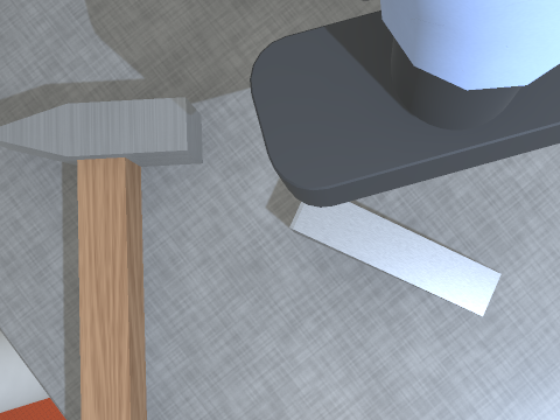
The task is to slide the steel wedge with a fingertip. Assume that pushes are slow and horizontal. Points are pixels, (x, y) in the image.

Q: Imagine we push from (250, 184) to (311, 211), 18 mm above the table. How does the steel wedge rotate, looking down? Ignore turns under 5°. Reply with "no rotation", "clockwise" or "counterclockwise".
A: no rotation
